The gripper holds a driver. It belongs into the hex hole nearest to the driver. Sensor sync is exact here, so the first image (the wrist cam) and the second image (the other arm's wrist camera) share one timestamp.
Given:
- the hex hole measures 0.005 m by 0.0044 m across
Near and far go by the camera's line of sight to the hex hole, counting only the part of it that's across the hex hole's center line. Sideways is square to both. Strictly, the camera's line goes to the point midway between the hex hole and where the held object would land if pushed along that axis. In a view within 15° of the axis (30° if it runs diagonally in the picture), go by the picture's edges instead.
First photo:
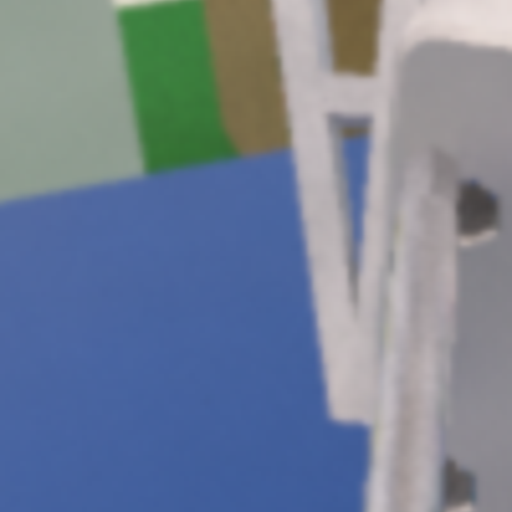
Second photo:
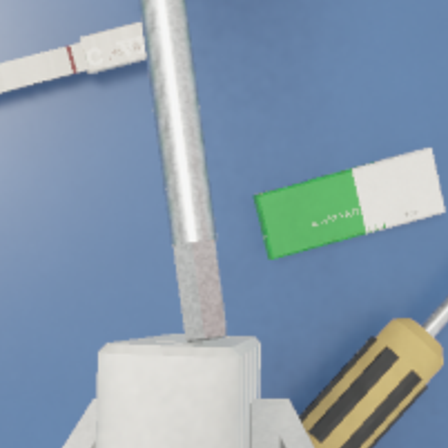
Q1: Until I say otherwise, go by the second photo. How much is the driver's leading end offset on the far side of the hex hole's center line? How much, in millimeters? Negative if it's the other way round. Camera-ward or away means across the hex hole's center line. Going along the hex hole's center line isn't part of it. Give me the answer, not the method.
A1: -3.2
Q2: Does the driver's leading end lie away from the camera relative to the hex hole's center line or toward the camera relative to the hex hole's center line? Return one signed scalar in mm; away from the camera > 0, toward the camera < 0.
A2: -3.2
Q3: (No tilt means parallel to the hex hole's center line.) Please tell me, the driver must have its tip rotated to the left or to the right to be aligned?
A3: To the left.
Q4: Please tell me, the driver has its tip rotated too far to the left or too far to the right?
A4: Too far to the right.
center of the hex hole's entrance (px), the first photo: (467, 212)
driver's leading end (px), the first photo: (431, 173)
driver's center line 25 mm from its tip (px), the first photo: (420, 309)
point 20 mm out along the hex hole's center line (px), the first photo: (417, 319)
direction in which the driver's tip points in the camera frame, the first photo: [0.04, -0.59, 0.81]
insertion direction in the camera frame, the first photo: [0.20, -0.58, 0.79]
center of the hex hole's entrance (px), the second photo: (180, 342)
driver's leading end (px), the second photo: (207, 340)
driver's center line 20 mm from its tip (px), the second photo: (181, 144)
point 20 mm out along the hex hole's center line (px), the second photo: (186, 150)
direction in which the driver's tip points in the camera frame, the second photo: [0.13, 0.99, 0.10]
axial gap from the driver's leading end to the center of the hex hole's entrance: 0.5 mm
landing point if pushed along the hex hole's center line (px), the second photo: (207, 344)
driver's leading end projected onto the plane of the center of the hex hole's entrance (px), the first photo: (432, 171)
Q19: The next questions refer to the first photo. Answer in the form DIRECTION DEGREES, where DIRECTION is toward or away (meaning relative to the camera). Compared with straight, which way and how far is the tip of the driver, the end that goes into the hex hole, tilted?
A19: away 4
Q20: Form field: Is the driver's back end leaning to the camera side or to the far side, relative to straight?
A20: The back end leans 4° to the camera side.
